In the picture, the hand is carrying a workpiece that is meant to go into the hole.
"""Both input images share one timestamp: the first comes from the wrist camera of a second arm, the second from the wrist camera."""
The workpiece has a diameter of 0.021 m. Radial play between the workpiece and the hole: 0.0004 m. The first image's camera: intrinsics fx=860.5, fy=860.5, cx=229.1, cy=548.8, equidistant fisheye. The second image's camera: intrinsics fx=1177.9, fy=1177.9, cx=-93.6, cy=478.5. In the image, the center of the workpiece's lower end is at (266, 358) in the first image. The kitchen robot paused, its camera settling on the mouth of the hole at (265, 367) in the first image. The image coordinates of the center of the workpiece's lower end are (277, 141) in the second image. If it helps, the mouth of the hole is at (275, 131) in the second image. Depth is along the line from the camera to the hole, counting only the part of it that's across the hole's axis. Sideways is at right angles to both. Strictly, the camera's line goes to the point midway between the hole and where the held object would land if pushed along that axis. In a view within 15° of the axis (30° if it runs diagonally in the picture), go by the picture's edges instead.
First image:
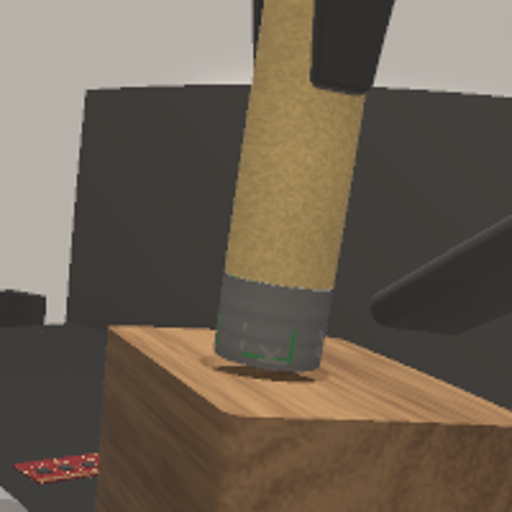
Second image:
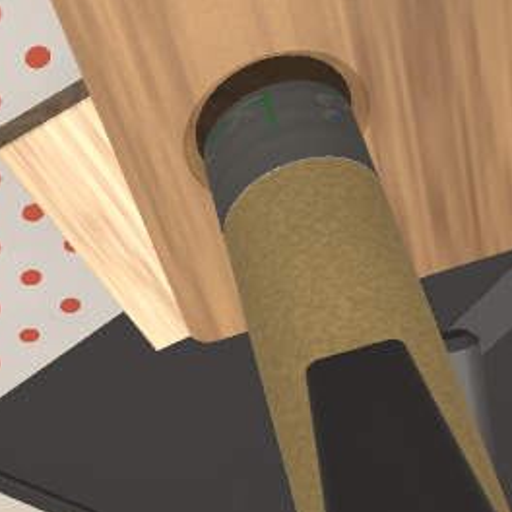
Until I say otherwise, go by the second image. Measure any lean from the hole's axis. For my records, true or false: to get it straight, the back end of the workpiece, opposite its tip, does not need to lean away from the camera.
True
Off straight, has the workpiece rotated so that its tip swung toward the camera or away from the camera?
Toward the camera
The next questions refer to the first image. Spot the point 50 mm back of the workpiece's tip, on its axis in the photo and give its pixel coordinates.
(306, 104)
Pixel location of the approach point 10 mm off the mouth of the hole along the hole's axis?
(271, 317)
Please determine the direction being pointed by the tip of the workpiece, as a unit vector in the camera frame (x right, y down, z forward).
[-0.14, 0.90, 0.42]
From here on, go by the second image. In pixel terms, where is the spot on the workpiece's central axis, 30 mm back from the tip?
(327, 294)
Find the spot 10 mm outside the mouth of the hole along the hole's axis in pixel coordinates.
(289, 175)
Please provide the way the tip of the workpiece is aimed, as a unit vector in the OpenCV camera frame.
[-0.03, -0.82, 0.58]
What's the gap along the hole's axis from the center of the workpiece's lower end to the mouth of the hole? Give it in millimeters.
2 mm
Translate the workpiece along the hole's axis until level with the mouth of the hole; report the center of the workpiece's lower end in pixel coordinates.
(274, 133)
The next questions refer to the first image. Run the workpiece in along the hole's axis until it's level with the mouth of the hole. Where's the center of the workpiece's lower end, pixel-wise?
(265, 367)
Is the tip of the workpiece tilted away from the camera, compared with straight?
Yes
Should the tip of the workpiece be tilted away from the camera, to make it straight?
No
